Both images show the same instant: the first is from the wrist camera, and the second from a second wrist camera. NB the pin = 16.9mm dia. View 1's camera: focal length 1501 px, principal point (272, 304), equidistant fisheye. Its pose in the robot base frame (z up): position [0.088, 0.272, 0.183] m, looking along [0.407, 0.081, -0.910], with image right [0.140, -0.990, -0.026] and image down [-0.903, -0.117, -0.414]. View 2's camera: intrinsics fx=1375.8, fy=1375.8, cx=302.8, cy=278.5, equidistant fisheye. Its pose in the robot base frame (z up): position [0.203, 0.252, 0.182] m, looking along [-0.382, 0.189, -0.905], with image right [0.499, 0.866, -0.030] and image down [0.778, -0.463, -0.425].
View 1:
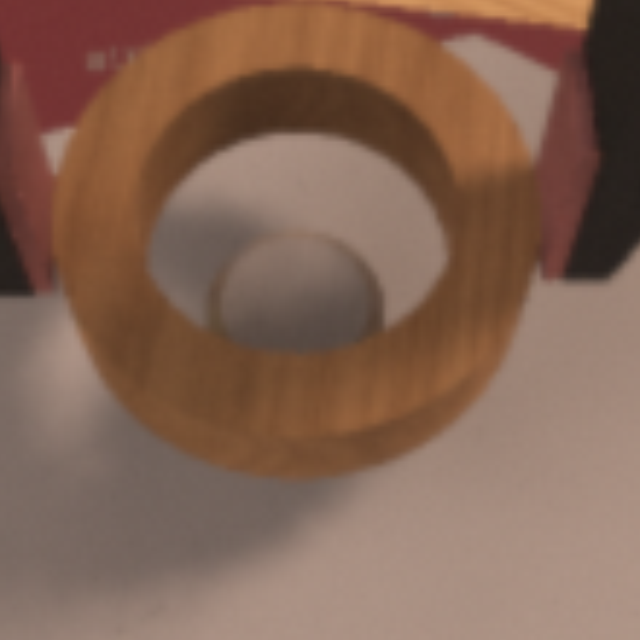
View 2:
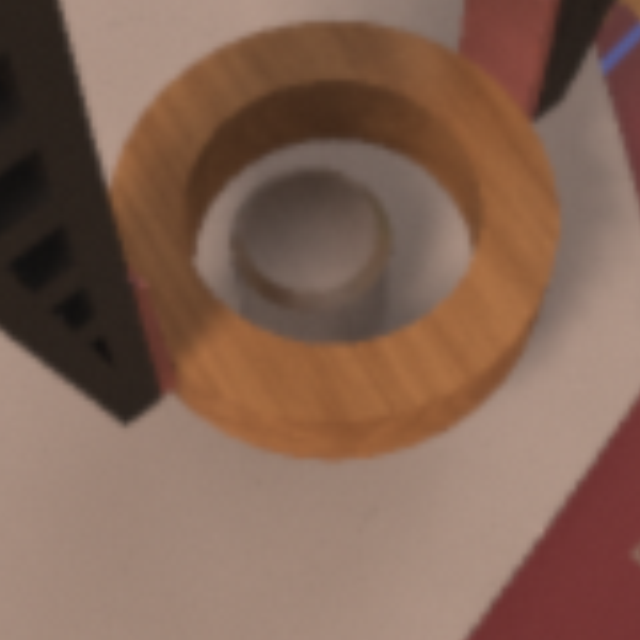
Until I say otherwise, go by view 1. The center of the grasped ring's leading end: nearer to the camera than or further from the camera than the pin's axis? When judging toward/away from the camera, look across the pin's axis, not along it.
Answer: further
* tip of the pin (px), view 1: (295, 303)
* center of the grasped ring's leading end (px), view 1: (297, 262)
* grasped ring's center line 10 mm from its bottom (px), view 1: (296, 212)
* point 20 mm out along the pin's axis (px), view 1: (291, 200)
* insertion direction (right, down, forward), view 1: [0.03, 0.41, 0.91]
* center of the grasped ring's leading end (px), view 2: (333, 259)
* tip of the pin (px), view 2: (310, 230)
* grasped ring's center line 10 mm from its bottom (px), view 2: (332, 213)
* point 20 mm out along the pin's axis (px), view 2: (304, 129)
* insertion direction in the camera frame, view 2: [0.03, 0.42, 0.90]
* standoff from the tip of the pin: 0 mm
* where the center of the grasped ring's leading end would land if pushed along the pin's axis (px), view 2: (333, 260)
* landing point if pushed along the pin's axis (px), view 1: (297, 263)
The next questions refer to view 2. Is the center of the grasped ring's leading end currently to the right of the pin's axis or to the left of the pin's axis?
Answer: right
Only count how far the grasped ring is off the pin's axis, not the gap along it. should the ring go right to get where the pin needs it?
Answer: no
